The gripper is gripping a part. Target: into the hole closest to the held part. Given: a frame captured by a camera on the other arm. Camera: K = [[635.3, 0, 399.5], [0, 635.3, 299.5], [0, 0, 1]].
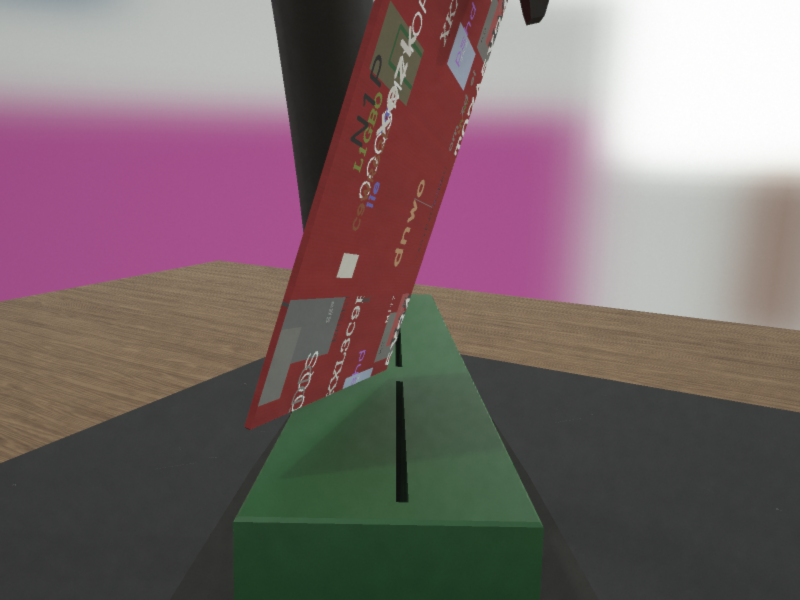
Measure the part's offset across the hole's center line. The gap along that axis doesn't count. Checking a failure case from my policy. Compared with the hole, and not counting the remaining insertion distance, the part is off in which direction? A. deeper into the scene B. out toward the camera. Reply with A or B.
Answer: A
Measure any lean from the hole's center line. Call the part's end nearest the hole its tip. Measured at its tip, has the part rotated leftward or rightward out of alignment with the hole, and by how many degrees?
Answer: Leftward, 17°
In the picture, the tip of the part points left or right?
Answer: left
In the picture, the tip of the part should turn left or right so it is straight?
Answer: right
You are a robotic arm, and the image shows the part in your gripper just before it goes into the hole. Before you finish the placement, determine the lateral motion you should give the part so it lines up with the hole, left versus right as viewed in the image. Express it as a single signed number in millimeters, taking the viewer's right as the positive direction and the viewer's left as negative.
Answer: +10.6 mm
